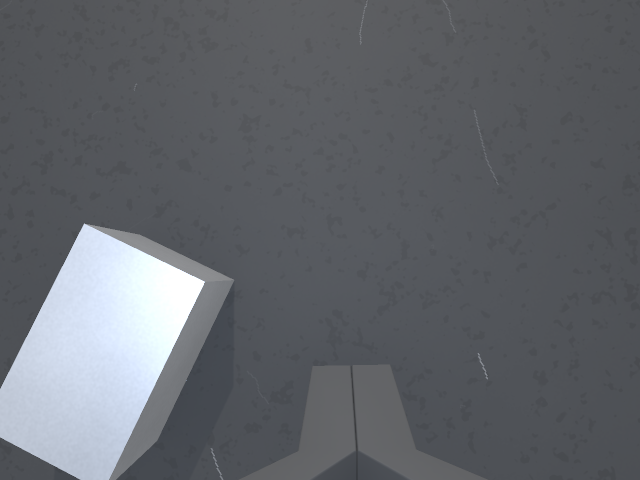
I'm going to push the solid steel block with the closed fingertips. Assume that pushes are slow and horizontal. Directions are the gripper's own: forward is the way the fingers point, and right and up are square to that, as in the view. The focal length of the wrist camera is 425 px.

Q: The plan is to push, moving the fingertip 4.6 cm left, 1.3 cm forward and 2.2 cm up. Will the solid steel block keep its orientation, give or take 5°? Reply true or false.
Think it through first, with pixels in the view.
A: The push goes from [351, 389] to [165, 288].
In the view, it goes mostly left.
The center of mass is at [124, 343]. Projected to the push's height, it's at [133, 340].
The push's line passes above the center of mass.
Pushing left, above the center of mass, turns it counterclockwise.
Answer: false

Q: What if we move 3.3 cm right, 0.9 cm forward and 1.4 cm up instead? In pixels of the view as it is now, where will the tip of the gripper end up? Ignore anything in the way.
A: [483, 315]

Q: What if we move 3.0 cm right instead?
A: [475, 387]
